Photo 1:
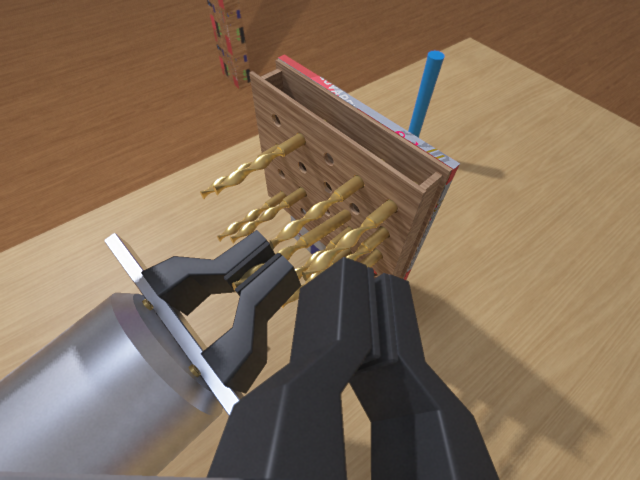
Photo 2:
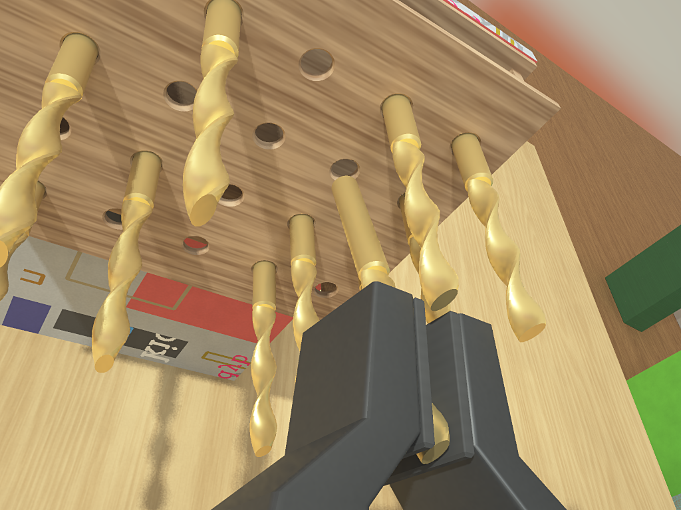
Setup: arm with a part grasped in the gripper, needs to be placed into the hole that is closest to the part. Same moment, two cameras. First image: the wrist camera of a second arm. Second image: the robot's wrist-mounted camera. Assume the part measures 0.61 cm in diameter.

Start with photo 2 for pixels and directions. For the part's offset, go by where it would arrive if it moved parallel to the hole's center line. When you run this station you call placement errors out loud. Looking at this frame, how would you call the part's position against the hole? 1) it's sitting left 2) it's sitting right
1

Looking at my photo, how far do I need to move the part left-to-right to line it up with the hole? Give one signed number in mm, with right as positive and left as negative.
+1 mm

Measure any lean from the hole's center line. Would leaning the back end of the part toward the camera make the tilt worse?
Yes

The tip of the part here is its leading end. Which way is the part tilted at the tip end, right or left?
Left

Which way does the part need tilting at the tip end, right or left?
Right

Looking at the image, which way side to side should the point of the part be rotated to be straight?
Right
